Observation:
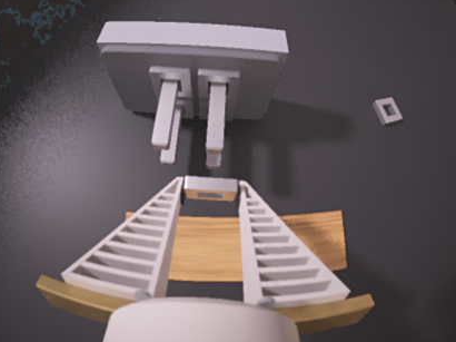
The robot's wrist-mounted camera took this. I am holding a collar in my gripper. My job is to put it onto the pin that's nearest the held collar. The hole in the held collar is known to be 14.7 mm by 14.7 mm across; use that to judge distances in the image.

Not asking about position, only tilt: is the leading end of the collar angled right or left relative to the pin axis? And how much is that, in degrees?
0°
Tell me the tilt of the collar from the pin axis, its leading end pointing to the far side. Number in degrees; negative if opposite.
0
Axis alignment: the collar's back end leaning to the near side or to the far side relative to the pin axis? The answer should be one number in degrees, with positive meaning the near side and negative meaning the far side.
0
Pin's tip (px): [214, 151]
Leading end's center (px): [211, 184]
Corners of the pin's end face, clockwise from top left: [208, 149], [220, 149], [220, 154], [208, 153]
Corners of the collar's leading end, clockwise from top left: [184, 175], [238, 179], [233, 190], [188, 187]
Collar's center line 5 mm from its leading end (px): [210, 192]
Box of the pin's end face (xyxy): [208, 149, 220, 154]
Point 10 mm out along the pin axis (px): [213, 167]
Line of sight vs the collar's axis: 76°
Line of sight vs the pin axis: 69°
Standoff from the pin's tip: 20.7 mm
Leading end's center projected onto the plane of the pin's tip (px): [213, 151]
